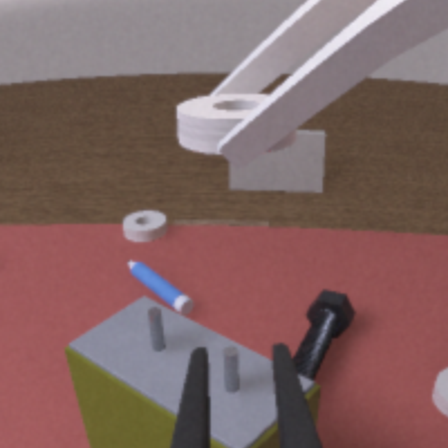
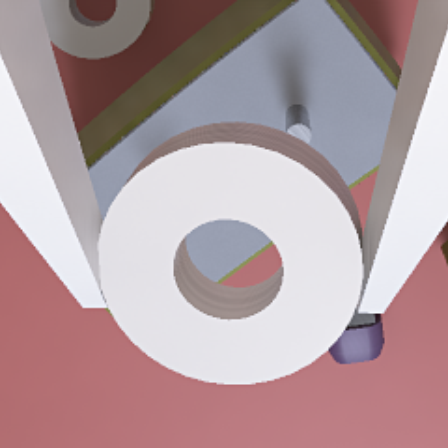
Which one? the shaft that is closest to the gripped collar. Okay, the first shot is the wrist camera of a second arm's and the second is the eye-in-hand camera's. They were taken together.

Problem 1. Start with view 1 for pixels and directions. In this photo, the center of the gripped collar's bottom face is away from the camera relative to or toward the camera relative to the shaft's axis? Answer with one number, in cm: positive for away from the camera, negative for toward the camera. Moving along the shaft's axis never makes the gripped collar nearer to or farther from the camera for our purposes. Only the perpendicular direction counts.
+1.37
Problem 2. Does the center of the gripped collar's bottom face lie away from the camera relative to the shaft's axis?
Yes
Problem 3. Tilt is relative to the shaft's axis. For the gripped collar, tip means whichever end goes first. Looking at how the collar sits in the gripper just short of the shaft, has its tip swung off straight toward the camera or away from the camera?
Its tip has swung 4° toward the camera.
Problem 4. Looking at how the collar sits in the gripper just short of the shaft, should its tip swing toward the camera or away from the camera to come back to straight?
Its tip should swing 4° away from the camera.
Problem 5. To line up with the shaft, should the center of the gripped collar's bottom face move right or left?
Left
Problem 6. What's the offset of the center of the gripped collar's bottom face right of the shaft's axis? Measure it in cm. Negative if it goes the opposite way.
+0.45
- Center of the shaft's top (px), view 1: x=230, y=351
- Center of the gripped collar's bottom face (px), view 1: x=237, y=138
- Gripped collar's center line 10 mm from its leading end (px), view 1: x=237, y=112
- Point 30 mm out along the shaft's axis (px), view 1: x=229, y=293
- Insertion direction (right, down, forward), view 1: [0.01, 0.78, 0.62]
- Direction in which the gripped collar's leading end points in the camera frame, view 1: [0.02, 0.83, 0.56]
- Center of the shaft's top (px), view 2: x=298, y=136
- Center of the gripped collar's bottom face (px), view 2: x=236, y=241
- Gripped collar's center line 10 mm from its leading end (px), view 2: x=229, y=264
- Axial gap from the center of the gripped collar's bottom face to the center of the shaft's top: 8.99 cm
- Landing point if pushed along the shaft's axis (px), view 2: x=250, y=110
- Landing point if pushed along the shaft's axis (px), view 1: x=240, y=331
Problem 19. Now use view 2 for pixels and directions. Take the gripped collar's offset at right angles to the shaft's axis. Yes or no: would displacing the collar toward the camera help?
No
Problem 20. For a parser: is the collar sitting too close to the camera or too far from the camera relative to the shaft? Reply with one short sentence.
It is too close to the camera.
